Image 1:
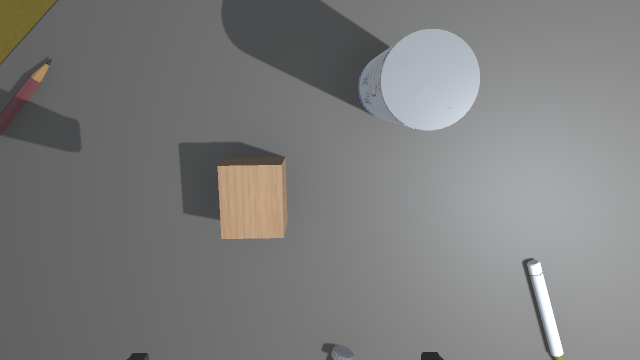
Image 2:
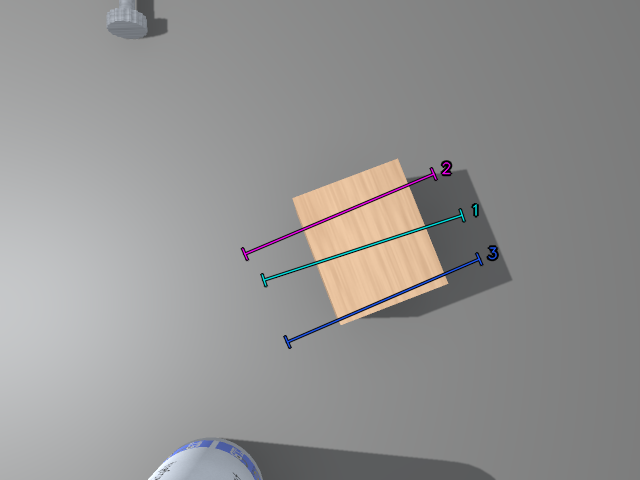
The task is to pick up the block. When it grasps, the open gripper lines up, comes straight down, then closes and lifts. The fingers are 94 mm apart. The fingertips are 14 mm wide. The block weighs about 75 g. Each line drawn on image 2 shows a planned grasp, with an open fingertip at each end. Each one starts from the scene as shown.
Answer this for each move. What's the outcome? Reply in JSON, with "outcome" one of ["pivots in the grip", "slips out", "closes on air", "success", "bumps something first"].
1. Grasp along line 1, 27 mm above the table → {"outcome": "success"}
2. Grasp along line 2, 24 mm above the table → {"outcome": "success"}
